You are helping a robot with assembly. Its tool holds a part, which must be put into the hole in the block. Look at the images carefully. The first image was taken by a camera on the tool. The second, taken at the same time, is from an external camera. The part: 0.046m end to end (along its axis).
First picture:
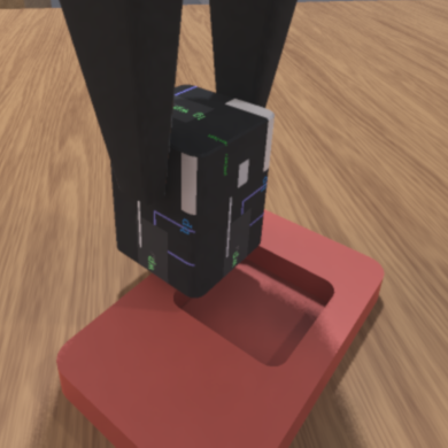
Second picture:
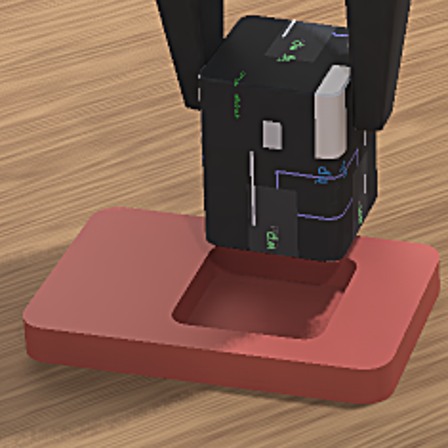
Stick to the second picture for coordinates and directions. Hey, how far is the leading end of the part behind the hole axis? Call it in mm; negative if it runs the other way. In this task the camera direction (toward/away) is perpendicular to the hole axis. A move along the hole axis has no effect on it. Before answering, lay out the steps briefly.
The second picture: leading end at [292, 219], hole at [265, 290]
The first picture: leading end at [189, 244], hole at [254, 292]
Let g be the gap along the axis, d the offset away from the second picture's camera, and s the offset to the right in the second picture
s ≈ 7.2 mm
In the second picture it looks 17.0 mm out along the axis: 0.84 g + 0.54 d = 17.0
In the first picture it looks -21.8 mm across the axis (right is positive): -0.98 d + 0.18 s = -21.8
Solving: g = 5.1 mm, d = 23.6 mm
Answer: 23.6

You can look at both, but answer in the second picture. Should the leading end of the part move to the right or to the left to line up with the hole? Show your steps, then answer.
Leading end at [292, 219], hole at [265, 290]
Gap along the axis ≈ 5.2 mm
Pushed straight in, it lands at [293, 237]
Its miss has a component of 29.9 px to the right
Scale that way ≈ 4.18 px/mm
Offset = 29.9 / 4.18 = 7.2 mm
Answer: Left

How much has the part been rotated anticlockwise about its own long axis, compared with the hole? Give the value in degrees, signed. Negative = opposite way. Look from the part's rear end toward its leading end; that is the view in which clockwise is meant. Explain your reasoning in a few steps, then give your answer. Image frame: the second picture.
Across its leading end, its midline runs from [227, 209] to [358, 228]
Matched to the hole, that would run from [227, 210] to [359, 228]
So it's rolled about 1° clockwise
Answer: -1

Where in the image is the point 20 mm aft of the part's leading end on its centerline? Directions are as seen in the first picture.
[190, 191]

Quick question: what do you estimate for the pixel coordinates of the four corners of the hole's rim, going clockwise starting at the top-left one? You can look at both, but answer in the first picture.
[166, 299], [238, 235], [339, 286], [277, 373]

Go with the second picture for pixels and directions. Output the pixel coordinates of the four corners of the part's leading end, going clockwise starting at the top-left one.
[249, 176], [377, 194], [338, 263], [204, 244]

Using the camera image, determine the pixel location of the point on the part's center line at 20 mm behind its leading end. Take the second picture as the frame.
[291, 147]

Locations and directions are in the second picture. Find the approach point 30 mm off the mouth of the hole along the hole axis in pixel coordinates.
[260, 180]

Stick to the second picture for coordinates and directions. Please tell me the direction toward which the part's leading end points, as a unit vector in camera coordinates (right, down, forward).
[-0.05, 0.86, 0.50]

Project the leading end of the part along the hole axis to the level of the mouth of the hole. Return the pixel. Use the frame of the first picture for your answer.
[189, 256]

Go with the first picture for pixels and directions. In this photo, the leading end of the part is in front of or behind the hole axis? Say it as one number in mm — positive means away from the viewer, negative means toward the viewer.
13.5

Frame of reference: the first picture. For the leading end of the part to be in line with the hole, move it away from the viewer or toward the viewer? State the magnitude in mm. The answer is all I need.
13.5 mm toward
